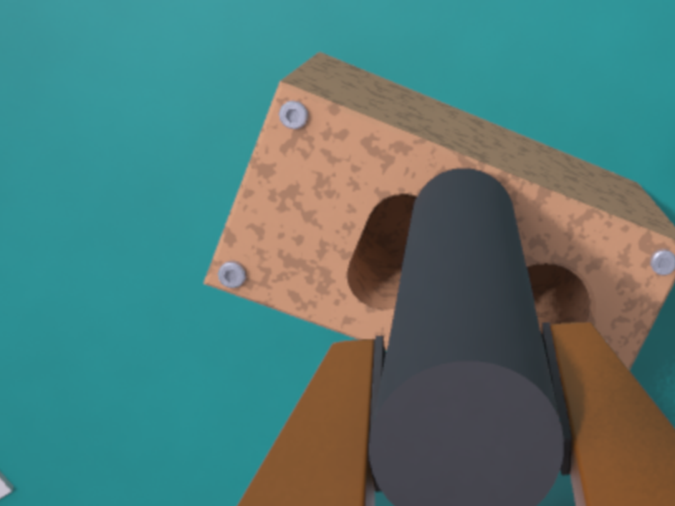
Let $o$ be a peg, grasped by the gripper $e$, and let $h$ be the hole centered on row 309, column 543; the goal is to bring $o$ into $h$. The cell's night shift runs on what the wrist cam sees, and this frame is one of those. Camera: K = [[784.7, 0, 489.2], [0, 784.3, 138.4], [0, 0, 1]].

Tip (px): (463, 216)
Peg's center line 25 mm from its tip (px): (464, 258)
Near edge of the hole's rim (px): (536, 266)
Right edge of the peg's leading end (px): (513, 207)
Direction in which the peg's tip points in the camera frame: [-0.04, -0.22, 0.97]
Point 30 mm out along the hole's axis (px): (562, 375)

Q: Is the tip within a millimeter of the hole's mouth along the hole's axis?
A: No
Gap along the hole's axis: 7 mm
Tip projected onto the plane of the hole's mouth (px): (463, 206)

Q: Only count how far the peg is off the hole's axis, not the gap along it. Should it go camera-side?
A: No.

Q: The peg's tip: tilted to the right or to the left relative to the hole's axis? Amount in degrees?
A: 1° right
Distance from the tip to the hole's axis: 32 mm
